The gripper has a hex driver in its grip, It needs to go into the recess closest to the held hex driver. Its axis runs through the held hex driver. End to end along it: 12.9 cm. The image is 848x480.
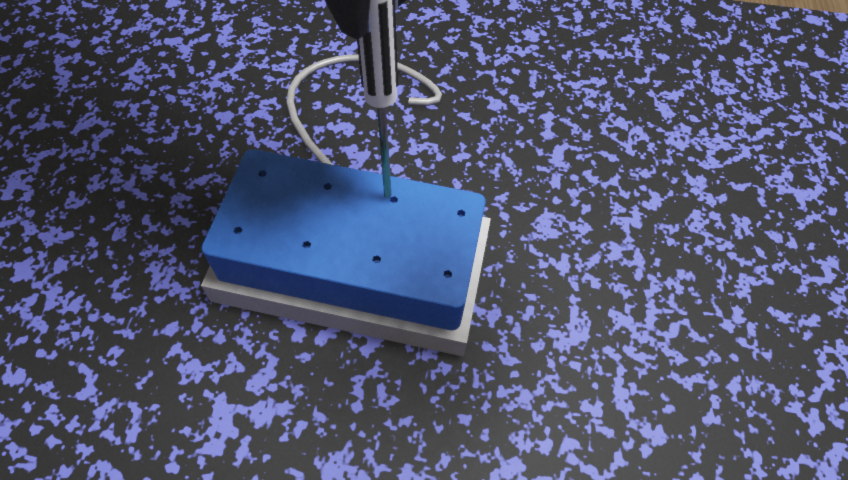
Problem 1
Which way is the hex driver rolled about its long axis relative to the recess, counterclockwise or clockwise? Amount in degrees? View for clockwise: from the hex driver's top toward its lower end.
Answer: Unclear from this view: probably between 34 degrees clockwise and 3 degrees counterclockwise. I'd look again from closer, or from another side.
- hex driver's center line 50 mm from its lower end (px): (383,129)

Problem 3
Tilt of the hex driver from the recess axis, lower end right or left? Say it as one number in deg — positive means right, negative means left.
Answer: 2

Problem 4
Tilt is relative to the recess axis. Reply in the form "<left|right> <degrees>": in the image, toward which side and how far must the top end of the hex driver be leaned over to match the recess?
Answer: right 2
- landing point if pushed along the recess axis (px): (387,198)
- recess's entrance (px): (393,199)
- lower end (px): (387,195)

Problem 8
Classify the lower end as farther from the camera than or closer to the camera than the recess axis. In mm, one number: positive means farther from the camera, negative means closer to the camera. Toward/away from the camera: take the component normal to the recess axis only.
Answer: 1.0
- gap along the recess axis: 2.9 mm

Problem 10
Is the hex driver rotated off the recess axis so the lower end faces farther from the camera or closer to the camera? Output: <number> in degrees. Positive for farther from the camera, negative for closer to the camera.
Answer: -6
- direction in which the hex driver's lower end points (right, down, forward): [0.00, 0.59, 0.81]

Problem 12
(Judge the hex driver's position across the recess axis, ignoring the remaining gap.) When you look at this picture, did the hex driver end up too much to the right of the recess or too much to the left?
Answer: left

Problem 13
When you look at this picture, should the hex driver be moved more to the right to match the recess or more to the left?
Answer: right
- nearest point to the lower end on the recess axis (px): (393,196)
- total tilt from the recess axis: 6 degrees
